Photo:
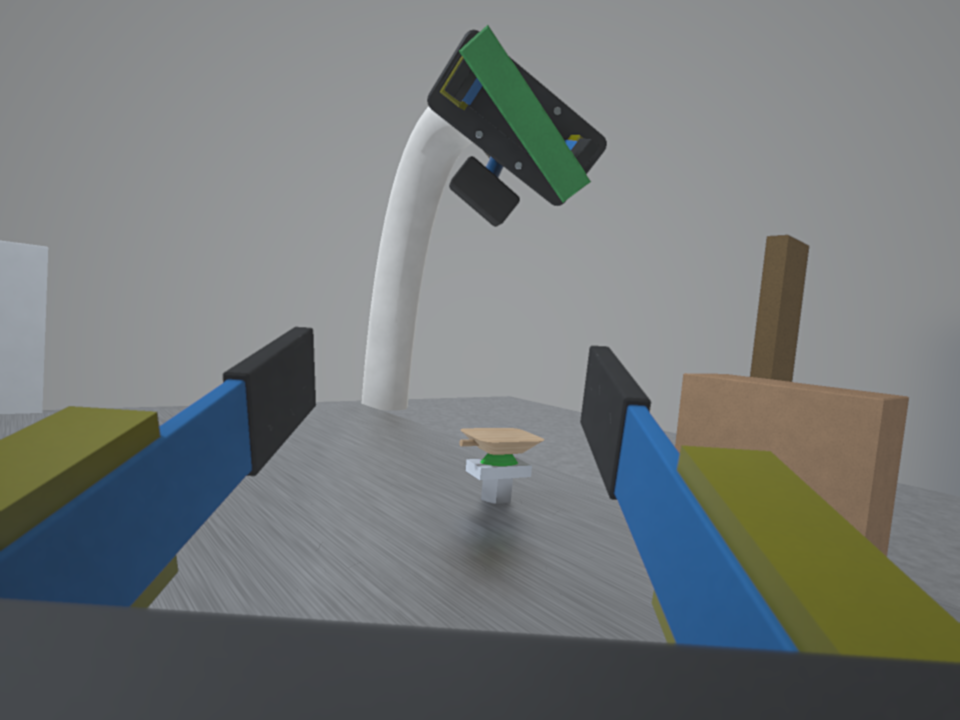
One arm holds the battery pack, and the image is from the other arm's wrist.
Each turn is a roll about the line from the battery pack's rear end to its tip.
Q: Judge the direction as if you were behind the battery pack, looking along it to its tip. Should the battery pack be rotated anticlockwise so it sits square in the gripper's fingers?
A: no

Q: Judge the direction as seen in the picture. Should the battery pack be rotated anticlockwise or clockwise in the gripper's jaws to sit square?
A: anticlockwise

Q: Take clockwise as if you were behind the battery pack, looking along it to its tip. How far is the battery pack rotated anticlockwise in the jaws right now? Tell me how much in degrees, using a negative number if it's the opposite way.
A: 16
